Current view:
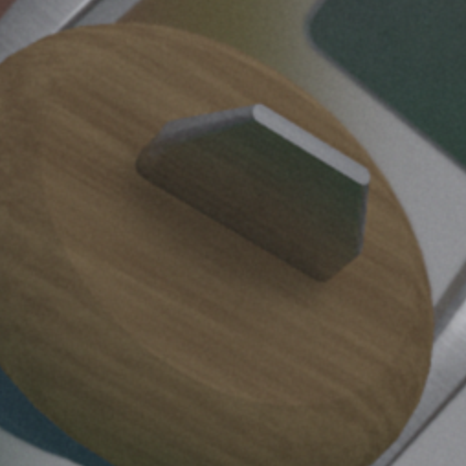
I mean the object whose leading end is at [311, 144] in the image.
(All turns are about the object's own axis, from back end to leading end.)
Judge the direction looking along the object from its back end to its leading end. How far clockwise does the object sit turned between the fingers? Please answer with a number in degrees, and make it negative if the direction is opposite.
18

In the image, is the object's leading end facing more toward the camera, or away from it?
Toward

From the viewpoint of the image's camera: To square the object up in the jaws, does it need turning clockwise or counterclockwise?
Clockwise
